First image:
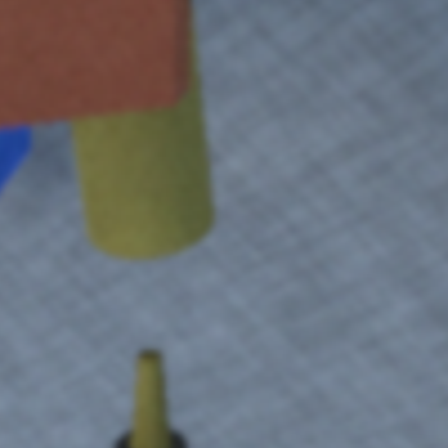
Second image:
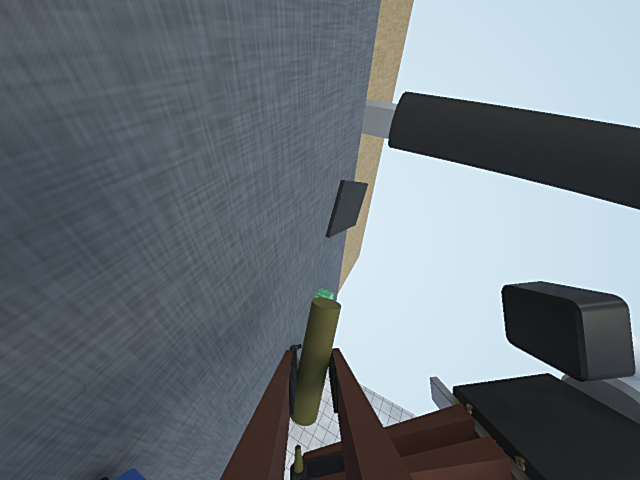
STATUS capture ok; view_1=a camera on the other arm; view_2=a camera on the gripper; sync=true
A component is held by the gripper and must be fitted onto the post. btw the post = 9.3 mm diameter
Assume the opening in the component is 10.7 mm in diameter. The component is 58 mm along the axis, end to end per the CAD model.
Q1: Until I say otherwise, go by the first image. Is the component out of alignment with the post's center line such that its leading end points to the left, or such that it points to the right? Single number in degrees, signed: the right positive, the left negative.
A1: 6
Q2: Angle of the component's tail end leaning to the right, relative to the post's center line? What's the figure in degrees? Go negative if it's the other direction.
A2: -6
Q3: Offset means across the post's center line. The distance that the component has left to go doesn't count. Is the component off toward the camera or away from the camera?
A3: toward the camera
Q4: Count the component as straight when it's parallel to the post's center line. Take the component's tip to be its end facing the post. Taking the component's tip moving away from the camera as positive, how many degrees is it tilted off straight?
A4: 12°
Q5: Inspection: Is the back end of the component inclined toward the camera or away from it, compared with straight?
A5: The back end is inclined 12° toward the camera.
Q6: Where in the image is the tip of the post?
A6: (150, 354)
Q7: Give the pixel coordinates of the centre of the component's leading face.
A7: (150, 224)
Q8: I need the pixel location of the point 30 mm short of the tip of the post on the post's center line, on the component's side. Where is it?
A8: (147, 92)
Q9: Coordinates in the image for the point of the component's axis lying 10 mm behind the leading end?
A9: (140, 142)
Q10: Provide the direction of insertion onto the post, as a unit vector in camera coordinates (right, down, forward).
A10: [0.01, 1.00, 0.09]
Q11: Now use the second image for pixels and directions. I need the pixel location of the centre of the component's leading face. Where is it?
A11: (303, 414)
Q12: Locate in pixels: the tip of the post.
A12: (298, 447)
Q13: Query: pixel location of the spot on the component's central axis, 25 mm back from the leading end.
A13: (313, 367)
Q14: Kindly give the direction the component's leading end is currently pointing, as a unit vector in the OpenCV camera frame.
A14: [-0.20, 0.97, 0.10]
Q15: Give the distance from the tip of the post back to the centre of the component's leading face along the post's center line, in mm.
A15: 16.0
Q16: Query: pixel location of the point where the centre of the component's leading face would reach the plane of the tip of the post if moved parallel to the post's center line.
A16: (303, 446)
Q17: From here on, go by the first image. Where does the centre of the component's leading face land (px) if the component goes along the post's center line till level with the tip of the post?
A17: (152, 366)
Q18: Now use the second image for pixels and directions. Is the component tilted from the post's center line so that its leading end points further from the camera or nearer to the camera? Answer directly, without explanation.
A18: Further
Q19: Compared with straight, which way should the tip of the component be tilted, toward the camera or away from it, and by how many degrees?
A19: Toward the camera, 7°
